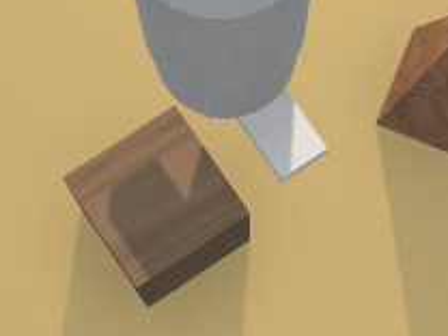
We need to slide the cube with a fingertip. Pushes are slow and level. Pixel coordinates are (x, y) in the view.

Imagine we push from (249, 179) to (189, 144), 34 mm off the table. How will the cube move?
It slides, and turns counterclockwise by about 15° (seen from above).

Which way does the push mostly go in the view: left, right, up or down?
left
